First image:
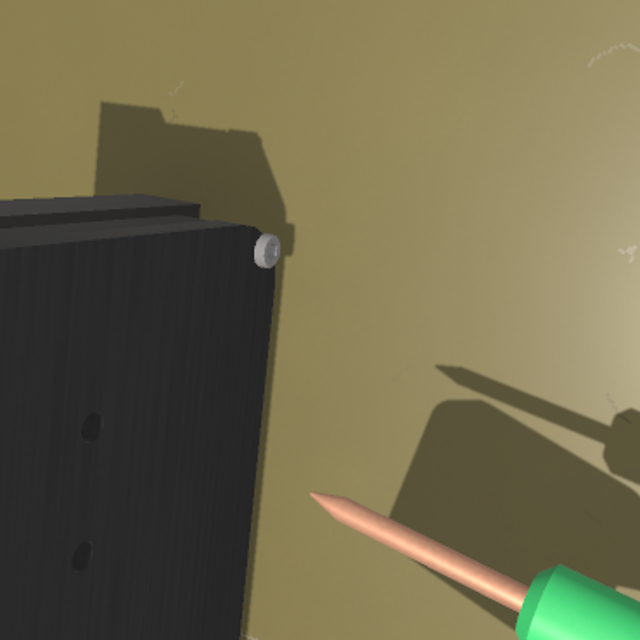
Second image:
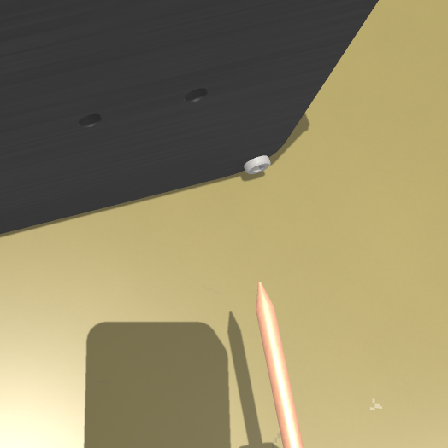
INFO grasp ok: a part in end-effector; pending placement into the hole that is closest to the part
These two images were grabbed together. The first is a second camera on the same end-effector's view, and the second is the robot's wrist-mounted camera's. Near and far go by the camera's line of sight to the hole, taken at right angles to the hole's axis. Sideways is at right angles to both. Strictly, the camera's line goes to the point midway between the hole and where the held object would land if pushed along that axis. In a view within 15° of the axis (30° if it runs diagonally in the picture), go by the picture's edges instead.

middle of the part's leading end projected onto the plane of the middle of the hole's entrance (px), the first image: [102, 424]
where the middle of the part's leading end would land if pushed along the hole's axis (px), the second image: [193, 101]
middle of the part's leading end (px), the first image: [310, 493]

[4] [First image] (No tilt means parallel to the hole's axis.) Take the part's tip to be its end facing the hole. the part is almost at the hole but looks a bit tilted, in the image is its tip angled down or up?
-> its tip is angled up.

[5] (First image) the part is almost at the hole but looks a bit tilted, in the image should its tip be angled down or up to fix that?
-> its tip should be angled down.
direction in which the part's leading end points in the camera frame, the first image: [-0.84, -0.29, 0.45]
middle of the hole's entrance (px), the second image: [196, 95]
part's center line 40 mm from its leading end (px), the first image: [583, 629]

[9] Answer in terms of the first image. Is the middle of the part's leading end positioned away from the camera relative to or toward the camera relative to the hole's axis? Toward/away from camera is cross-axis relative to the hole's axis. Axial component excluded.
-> away

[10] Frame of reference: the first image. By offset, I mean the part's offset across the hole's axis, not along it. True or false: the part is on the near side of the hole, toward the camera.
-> False

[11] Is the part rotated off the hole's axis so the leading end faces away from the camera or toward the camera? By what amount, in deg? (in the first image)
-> toward, 3.9°
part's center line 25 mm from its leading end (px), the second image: [287, 419]
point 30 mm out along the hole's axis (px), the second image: [246, 233]
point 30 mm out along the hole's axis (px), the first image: [249, 479]
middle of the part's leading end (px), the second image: [259, 282]
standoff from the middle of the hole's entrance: 39.1 mm
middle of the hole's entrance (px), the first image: [92, 426]
